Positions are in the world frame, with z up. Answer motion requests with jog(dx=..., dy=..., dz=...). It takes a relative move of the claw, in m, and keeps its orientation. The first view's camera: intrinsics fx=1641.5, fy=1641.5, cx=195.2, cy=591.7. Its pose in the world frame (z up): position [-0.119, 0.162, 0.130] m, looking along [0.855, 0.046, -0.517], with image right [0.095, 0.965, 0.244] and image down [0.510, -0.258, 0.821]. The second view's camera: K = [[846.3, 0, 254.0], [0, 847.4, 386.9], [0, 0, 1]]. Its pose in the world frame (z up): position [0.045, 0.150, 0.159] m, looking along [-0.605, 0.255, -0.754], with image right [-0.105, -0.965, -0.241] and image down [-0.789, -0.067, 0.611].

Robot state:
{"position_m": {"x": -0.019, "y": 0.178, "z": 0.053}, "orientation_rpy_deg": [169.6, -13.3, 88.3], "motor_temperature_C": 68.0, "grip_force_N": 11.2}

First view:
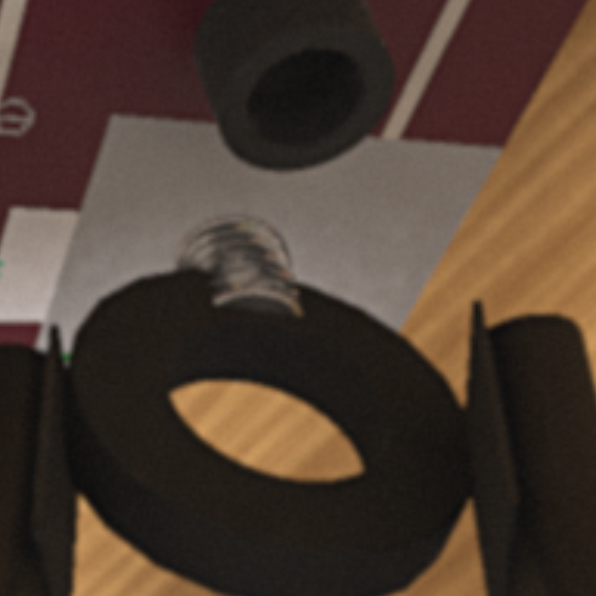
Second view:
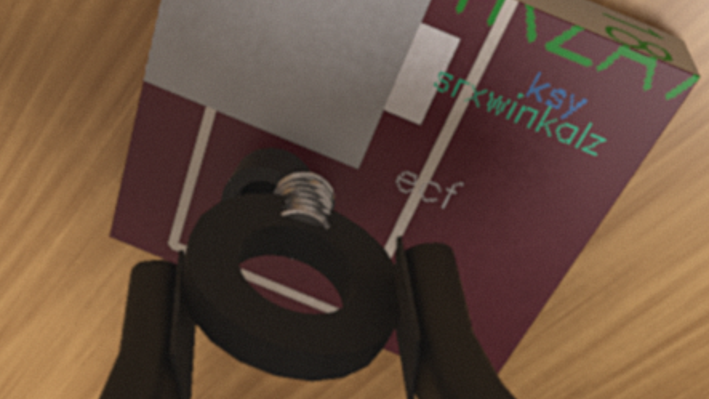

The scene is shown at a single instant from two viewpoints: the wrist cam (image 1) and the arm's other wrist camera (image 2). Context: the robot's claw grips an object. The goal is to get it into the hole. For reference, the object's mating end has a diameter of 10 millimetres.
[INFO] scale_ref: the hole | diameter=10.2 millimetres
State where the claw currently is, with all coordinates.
{"x": -0.019, "y": 0.178, "z": 0.053}
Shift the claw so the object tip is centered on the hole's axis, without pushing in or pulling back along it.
jog(dx=-0.007, dy=0.010, dz=0.000)
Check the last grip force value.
11.2 N
